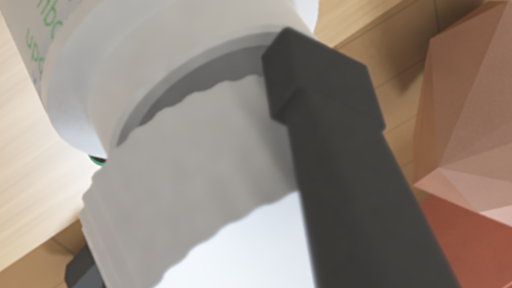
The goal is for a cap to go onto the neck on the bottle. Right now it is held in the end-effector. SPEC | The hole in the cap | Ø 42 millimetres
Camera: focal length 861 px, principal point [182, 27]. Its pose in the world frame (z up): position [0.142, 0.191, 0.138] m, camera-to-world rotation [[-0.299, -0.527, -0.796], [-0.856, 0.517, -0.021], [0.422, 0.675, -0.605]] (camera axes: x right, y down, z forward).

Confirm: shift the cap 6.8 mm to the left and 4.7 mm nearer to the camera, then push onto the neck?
No. That move goes the wrong way. Move the cap 6.8 mm to the right and 4.7 mm nearer to the camera. Then guide it straight on.
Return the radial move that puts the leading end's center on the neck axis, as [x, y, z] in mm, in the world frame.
[4.6, -6.9, 0.0]
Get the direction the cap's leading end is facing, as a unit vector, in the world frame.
[0.00, 0.00, -1.00]
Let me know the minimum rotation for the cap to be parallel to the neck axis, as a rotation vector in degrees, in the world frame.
[0, 0, 0]
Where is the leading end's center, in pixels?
[207, 170]
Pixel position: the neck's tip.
[223, 116]
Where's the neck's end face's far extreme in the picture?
[249, 164]
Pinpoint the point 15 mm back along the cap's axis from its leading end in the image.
[249, 244]
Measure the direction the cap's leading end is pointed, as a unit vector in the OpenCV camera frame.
[-0.42, -0.67, 0.61]
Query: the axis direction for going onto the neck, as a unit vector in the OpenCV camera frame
[-0.42, -0.67, 0.61]
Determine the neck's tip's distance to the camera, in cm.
14.4 cm
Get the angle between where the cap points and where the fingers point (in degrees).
29
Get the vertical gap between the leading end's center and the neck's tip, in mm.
4.5
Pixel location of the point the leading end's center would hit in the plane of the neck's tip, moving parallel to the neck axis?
[195, 149]
